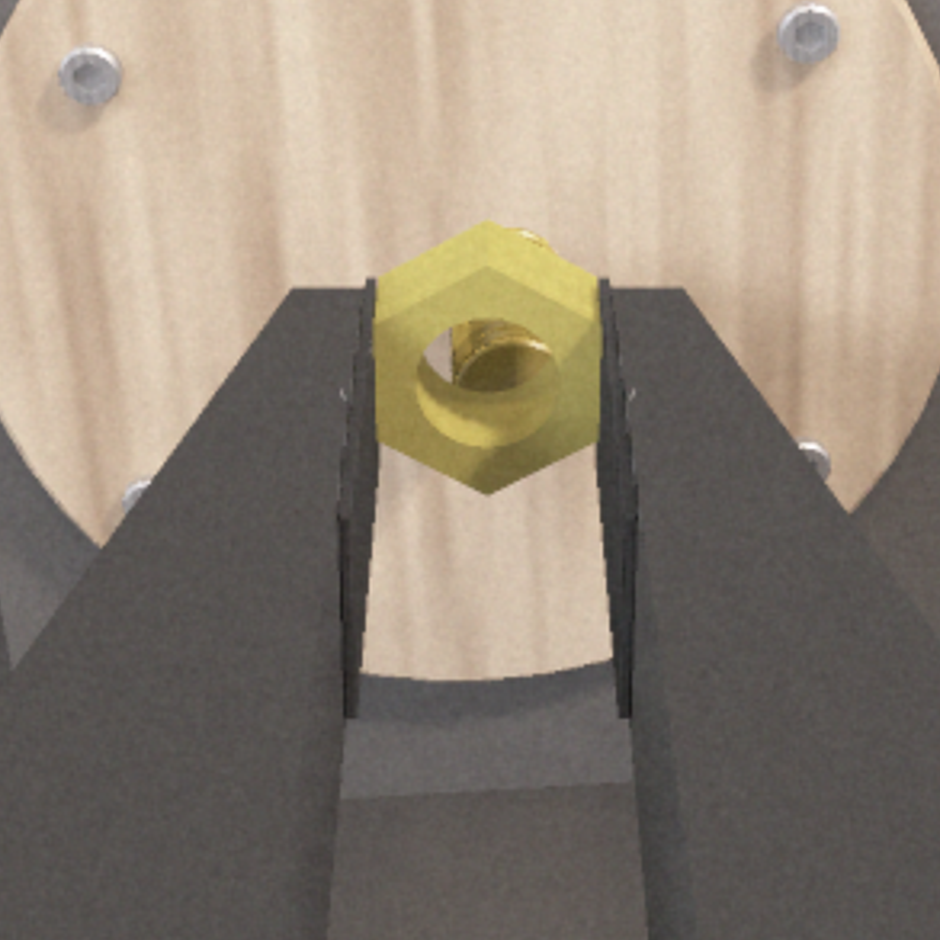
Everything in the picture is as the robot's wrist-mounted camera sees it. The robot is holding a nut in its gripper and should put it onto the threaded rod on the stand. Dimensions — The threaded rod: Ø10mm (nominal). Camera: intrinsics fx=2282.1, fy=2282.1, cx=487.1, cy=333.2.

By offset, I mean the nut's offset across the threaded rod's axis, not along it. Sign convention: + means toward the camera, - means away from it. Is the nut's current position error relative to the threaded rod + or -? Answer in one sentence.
The error is +.

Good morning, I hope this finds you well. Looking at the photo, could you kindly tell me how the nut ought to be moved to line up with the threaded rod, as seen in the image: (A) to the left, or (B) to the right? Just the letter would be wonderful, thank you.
B

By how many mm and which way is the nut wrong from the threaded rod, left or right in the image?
1.8 mm left
